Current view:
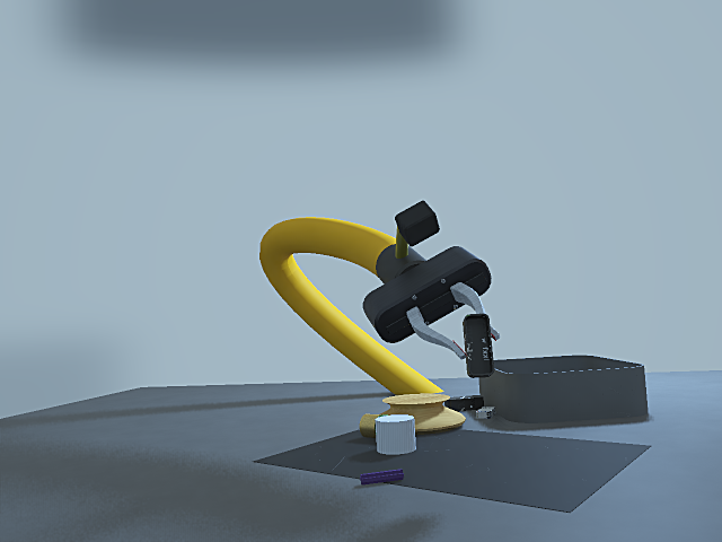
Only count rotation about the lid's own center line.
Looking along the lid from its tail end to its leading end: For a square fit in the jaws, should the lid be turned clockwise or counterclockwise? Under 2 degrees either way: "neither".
Clockwise
